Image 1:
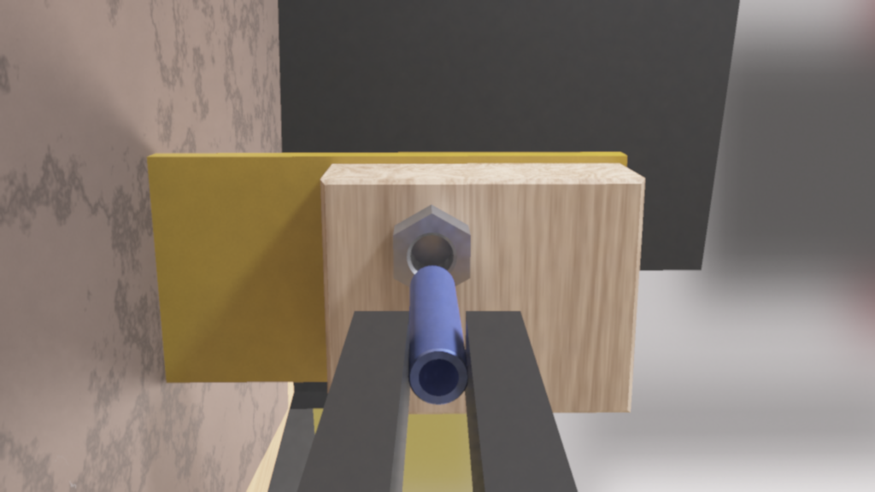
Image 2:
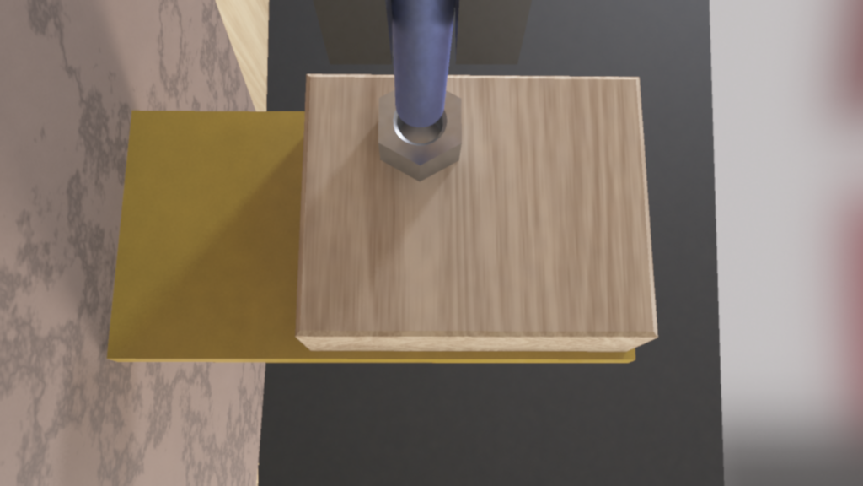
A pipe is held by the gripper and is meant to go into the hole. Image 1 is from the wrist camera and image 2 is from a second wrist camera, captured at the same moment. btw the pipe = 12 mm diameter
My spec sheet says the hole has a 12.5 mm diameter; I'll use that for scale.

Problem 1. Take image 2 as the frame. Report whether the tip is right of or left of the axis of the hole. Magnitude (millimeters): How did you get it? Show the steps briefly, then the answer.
Tip at (419, 104), hole at (420, 120)
Gap along the axis ≈ 18.2 mm
Pushed straight in, it lands at (419, 133)
Its miss has a component of 0.5 px left
Scale that way ≈ 3.74 px/mm
Offset = 0.5 / 3.74 = 0.1 mm
Answer: left, 0.1 mm
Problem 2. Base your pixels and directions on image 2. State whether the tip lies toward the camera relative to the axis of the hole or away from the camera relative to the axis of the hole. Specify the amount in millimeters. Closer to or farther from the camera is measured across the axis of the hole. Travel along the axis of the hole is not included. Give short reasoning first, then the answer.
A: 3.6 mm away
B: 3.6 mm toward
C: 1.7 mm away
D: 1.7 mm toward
Image 2: tip at (419, 104), hole at (420, 120)
Image 1: tip at (432, 287), hole at (432, 257)
Let g be the gap along the axis, d the offset away from image 2's camera, and s the offset to the right in image 2
s ≈ -0.1 mm
In image 2 it looks 3.8 mm out along the axis: 0.39 g + 0.92 d = 3.8
In image 1 it looks 8.1 mm out along the axis: 0.25 g - 0.97 d + 0.05 s = 8.1
Solving: g = 18.3 mm, d = -3.6 mm
Answer: B
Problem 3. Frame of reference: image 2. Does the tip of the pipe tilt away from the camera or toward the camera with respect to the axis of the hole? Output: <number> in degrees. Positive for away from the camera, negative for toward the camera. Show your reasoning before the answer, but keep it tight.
If it were straight, the pipe would be seen about 24° from end-on
It's seen about 23° from end-on
Its back end leans 24 - 23 = 1° toward the camera, so its tip points away from the camera
Answer: 1
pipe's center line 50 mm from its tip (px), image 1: (437, 360)
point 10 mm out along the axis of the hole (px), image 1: (432, 266)
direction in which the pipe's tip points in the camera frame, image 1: [-0.03, -0.25, 0.97]
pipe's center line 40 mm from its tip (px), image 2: (422, 21)
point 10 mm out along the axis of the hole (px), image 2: (420, 104)
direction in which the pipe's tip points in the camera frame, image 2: [-0.03, 0.23, 0.97]
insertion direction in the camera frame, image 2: [-0.02, 0.25, 0.97]
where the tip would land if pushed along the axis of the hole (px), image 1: (431, 269)
